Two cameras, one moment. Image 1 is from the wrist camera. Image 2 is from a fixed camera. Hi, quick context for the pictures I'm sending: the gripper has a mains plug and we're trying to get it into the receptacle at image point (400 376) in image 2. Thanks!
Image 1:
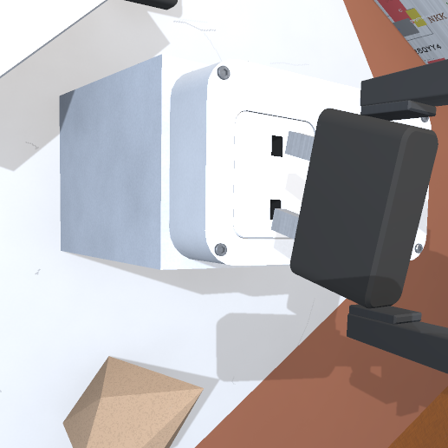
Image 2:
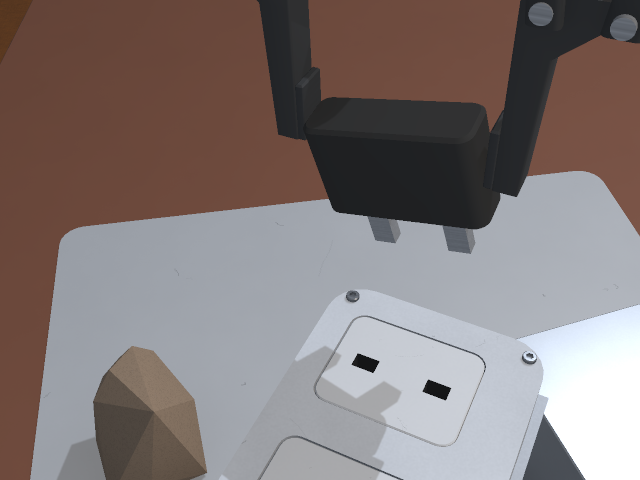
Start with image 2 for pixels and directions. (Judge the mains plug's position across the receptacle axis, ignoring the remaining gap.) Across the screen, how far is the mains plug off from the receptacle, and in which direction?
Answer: 3 mm to the right
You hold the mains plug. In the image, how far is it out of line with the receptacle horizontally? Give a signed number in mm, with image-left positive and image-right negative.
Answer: -3 mm
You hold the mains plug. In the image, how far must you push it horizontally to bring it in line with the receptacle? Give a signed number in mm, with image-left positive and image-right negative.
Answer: +3 mm
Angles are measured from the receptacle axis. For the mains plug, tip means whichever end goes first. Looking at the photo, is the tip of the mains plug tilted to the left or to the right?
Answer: To the right.
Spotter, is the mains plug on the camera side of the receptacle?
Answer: No
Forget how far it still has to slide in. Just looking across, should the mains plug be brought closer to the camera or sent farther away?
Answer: closer
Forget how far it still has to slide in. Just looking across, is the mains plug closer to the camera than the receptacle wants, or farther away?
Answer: farther away
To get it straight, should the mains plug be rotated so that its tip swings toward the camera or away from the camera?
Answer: Toward the camera
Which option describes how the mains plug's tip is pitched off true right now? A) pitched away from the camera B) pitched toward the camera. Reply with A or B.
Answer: A
